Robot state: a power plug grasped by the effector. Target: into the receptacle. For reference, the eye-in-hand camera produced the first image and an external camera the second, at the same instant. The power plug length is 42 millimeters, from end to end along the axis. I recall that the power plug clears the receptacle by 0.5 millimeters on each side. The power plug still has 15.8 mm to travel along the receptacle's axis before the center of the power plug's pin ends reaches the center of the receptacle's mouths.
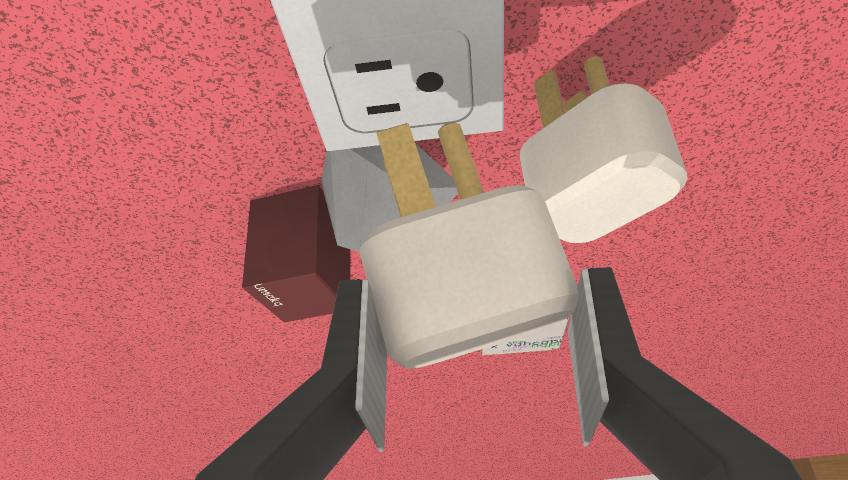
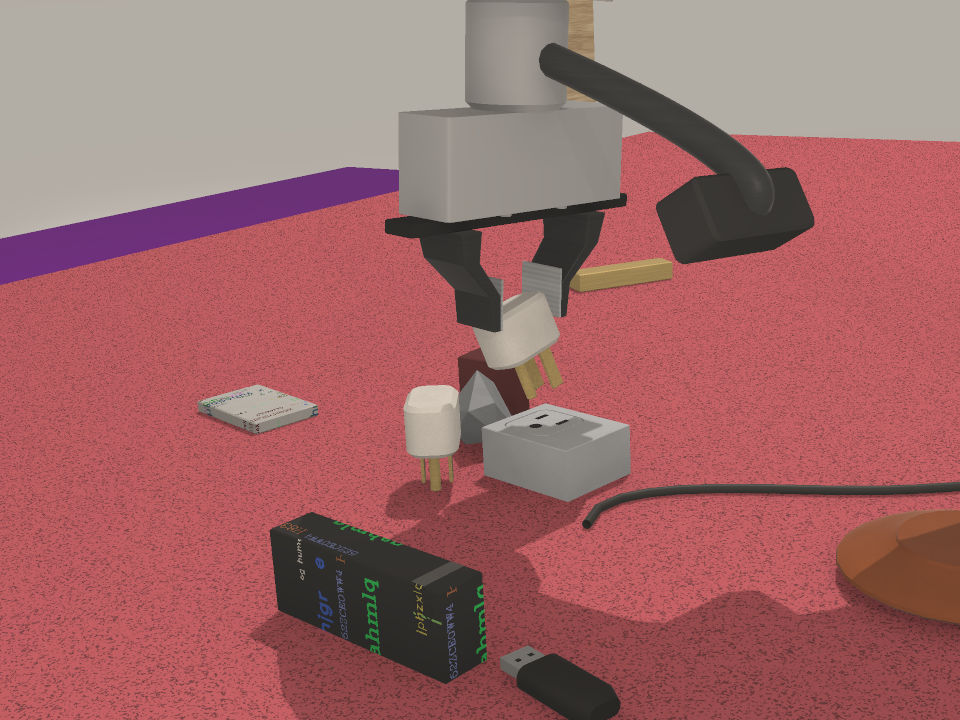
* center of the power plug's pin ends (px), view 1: [420, 135]
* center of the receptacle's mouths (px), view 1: [402, 85]
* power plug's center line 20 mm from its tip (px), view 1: [450, 227]
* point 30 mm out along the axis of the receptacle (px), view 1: [409, 200]
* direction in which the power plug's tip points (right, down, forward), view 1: [-0.29, -0.91, 0.29]
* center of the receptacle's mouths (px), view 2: [544, 422]
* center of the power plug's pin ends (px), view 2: [541, 391]
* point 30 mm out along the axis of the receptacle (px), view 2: [541, 359]
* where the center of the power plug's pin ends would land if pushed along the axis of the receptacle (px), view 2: [542, 425]
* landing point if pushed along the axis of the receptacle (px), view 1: [415, 78]

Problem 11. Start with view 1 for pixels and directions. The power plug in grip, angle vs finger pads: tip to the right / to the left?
left

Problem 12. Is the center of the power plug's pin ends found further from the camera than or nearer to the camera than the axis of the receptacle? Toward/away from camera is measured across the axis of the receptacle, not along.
nearer

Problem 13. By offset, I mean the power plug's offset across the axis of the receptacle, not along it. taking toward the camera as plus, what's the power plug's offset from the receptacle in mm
+1.9 mm

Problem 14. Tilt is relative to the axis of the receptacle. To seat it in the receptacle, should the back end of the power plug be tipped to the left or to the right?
left

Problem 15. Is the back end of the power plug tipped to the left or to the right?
right

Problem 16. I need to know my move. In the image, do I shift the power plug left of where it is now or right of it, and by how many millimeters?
Left of it, 2.9 mm

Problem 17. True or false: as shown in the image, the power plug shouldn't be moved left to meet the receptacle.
False

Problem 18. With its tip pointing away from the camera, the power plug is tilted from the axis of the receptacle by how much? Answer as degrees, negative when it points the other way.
-14

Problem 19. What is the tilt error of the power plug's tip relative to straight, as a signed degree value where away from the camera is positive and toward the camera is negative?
-14°

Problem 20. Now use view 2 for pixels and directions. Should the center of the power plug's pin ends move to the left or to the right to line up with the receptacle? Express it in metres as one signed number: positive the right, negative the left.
0.0009

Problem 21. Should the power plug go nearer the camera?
No

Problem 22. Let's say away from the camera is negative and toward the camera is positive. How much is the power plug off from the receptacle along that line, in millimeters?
+3.4 mm
